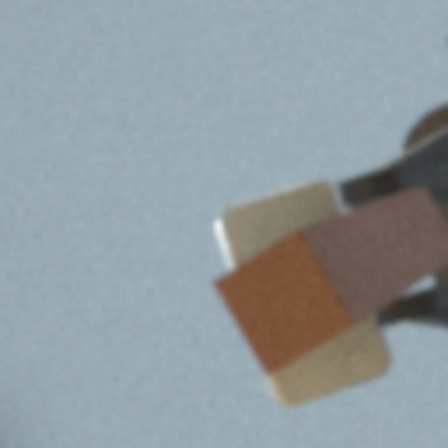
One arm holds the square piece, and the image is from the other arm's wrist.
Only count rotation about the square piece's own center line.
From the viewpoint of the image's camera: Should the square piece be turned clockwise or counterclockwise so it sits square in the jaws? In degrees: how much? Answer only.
clockwise, 14°
